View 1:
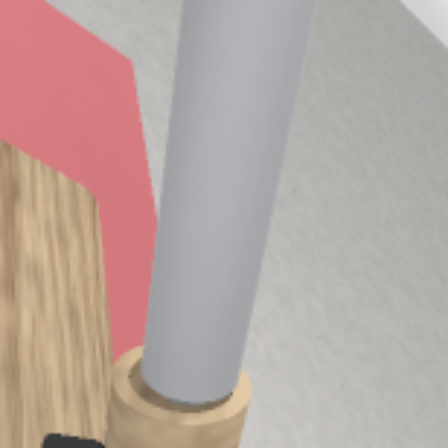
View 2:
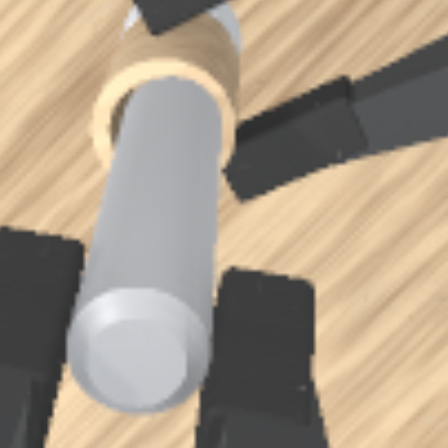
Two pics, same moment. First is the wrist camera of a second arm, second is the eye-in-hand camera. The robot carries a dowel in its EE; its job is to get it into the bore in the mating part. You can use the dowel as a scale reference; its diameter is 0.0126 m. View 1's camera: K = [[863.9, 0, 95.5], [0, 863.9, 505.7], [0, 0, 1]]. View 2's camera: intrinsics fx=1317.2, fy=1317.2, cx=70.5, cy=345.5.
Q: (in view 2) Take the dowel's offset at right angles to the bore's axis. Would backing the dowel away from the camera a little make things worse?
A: No

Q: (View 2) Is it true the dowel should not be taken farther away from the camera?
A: No

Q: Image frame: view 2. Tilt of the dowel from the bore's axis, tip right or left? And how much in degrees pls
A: 1 degree left

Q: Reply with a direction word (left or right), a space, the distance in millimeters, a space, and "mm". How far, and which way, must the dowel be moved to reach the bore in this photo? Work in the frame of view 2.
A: left 1.0 mm

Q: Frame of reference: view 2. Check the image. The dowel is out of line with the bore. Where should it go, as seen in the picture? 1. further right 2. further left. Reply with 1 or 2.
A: 2
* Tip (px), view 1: (187, 385)
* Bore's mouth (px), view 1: (181, 380)
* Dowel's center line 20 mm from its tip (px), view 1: (210, 242)
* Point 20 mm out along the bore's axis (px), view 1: (204, 239)
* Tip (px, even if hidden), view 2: (173, 119)
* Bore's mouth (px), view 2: (163, 130)
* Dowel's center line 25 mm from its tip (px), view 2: (162, 191)
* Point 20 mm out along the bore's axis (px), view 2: (151, 186)
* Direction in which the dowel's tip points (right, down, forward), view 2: [0.12, -0.47, 0.87]
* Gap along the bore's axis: 0.0008 m
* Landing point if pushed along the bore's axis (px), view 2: (173, 117)
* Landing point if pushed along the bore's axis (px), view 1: (186, 390)

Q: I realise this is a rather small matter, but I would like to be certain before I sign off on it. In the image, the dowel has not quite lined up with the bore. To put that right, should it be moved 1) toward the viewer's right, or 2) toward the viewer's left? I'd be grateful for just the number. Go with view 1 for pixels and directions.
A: 2

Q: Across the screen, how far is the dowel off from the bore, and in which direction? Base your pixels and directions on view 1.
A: 0.9 mm to the right

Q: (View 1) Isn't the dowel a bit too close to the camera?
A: Yes

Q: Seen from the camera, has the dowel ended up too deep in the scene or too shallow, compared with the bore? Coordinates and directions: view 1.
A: Too shallow
